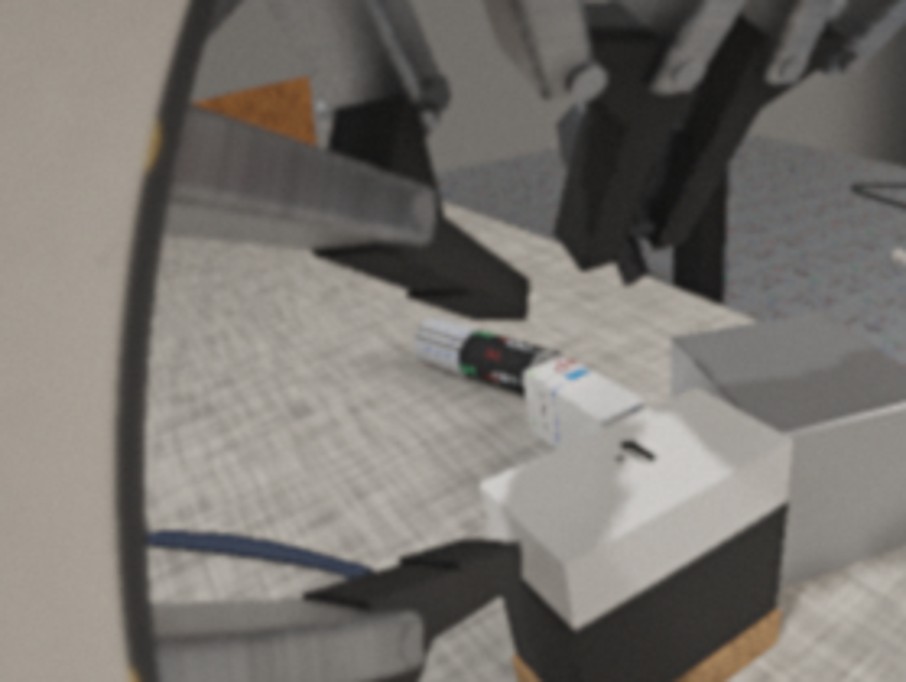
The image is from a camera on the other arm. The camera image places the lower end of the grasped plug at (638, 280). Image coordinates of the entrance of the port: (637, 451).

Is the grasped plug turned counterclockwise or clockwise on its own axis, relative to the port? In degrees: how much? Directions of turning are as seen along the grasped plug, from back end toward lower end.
Hard to tell from this view: somewhere between 25° clockwise and 6° counterclockwise. I'd look again from closer, or from another side.
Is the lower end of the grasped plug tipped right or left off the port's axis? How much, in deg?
19° right
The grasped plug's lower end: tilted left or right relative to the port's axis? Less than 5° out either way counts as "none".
right
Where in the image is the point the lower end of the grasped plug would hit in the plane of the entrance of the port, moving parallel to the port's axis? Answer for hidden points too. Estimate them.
(643, 456)
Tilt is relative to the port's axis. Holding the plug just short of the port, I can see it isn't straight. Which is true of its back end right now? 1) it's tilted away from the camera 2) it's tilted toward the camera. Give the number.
1
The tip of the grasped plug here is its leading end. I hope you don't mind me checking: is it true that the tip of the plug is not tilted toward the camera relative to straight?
No
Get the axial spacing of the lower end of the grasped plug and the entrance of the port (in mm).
36.5
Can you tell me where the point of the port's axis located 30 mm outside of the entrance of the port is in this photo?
(633, 311)
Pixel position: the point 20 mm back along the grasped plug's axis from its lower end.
(600, 176)
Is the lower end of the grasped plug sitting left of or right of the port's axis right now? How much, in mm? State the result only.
1.1 mm right
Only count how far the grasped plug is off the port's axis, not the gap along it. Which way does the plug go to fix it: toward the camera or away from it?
Away from the camera, 1.7 mm.
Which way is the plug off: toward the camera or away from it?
Toward the camera, 1.7 mm.
